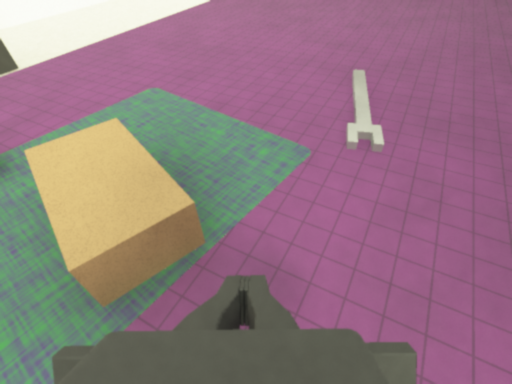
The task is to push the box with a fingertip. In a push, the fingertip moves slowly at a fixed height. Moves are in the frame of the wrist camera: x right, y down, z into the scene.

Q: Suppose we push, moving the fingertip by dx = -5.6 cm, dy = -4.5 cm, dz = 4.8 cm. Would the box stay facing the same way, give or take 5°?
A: No.
